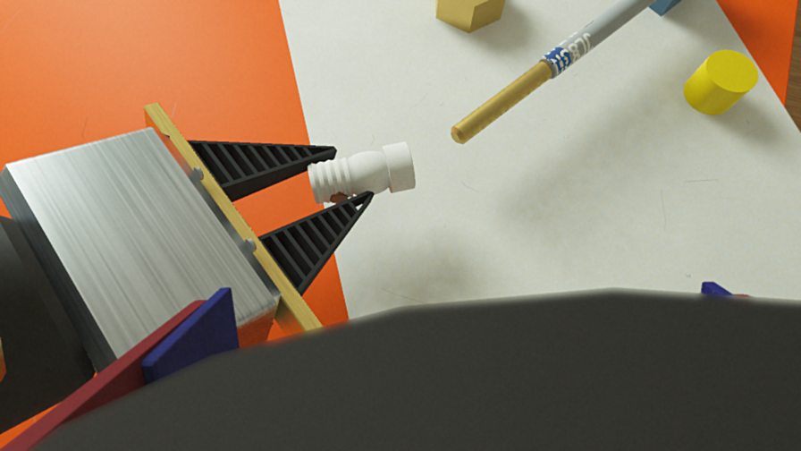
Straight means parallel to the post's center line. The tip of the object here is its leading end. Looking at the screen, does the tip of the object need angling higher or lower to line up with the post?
Higher

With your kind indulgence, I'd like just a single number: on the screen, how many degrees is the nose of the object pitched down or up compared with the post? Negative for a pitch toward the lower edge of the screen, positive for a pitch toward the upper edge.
-25°

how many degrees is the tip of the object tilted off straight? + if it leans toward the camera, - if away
+9°

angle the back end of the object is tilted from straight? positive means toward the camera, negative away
-9°

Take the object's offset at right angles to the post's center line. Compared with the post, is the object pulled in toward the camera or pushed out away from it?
Pulled in

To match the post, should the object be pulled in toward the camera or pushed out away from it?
Pushed out

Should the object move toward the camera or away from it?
away

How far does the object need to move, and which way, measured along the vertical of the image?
2 mm toward the bottom

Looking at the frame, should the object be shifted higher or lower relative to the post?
Lower
